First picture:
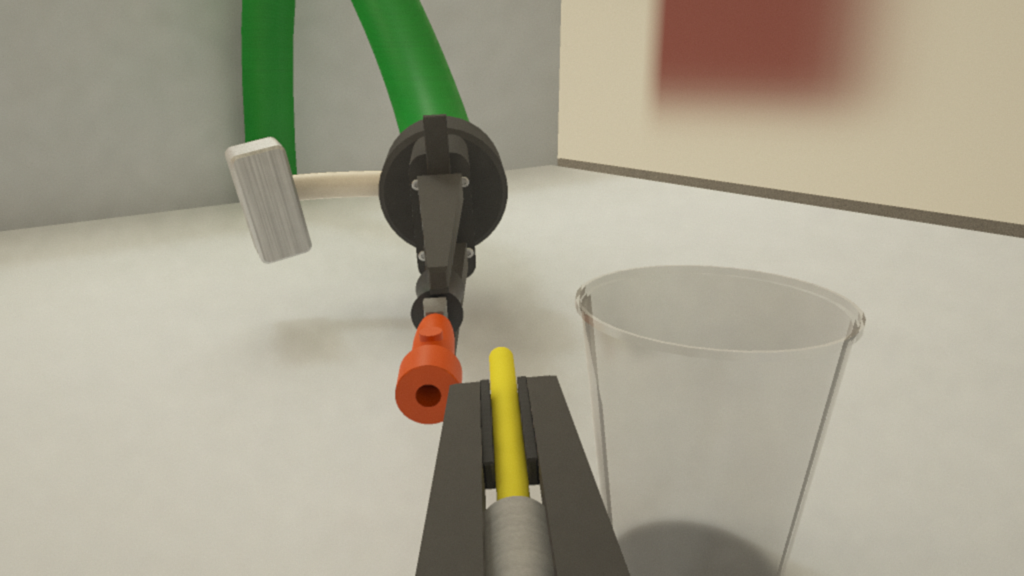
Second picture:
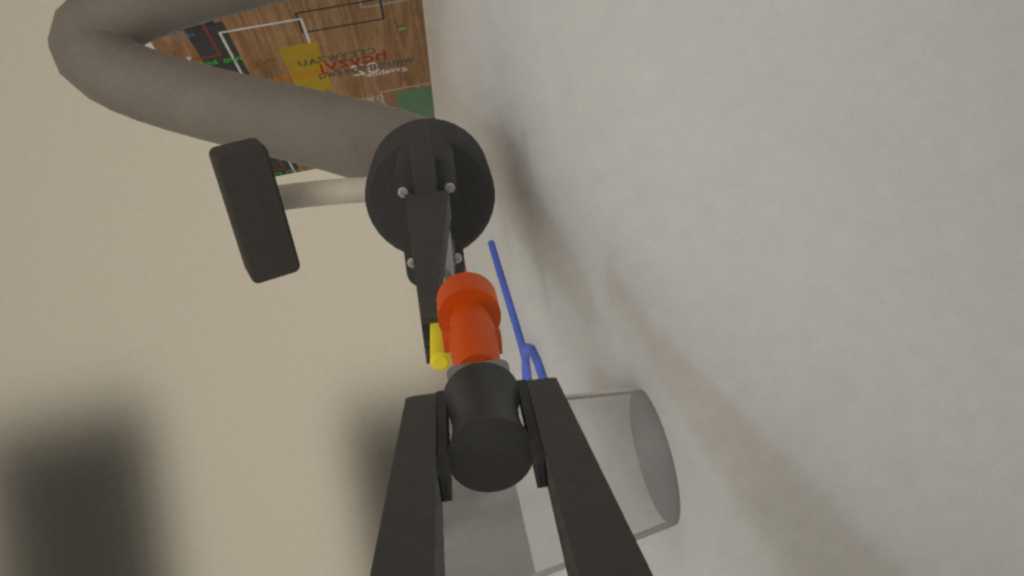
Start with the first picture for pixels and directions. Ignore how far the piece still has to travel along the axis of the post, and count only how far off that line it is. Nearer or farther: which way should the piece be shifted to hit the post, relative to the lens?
Nearer
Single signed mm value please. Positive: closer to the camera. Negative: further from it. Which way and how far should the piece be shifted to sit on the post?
11.7
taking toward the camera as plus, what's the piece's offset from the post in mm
-11.7 mm
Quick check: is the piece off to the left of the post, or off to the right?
It's off to the left.
